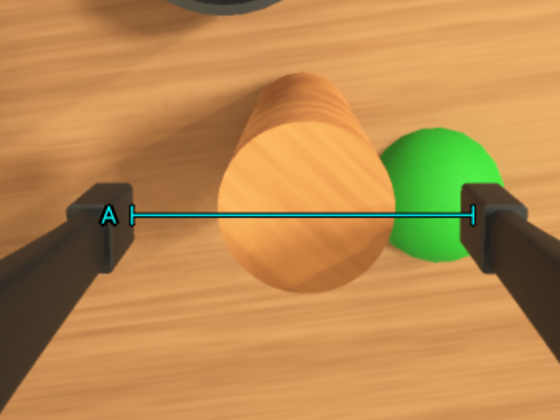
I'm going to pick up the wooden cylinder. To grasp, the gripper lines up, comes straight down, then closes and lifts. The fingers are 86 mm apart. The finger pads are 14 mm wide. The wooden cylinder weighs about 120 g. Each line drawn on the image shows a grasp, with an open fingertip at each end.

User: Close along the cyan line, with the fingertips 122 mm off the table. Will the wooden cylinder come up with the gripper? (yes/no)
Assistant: no
